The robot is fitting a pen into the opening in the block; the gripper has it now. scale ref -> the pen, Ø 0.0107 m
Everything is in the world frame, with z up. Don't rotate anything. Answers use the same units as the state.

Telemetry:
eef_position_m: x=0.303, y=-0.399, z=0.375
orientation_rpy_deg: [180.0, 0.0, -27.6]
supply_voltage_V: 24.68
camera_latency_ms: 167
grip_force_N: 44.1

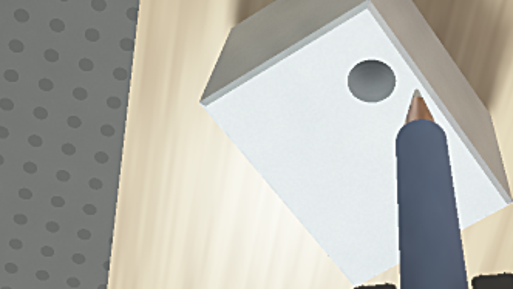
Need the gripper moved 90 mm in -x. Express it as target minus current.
x=-0.090, y=0.000, z=0.000
